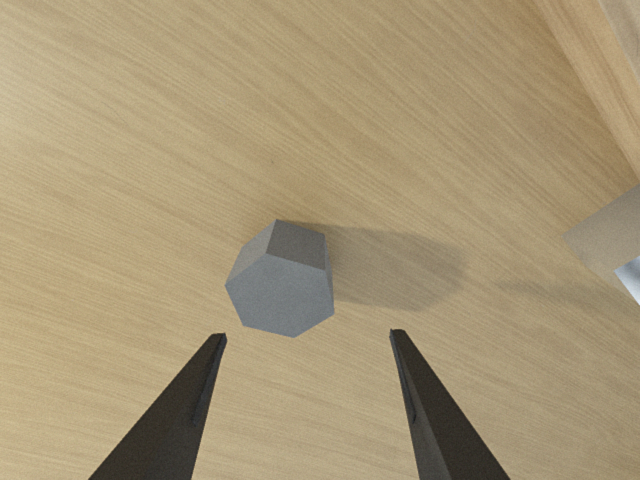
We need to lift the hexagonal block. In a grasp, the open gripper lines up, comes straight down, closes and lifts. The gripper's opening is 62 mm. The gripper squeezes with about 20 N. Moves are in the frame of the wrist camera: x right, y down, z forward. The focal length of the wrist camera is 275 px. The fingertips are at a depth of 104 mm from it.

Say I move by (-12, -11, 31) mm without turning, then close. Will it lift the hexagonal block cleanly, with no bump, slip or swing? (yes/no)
yes

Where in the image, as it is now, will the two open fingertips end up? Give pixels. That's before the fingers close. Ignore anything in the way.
(222, 292) and (348, 288)

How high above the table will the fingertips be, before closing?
26 mm

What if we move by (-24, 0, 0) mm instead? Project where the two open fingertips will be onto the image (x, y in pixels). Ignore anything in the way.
(164, 336) and (326, 332)
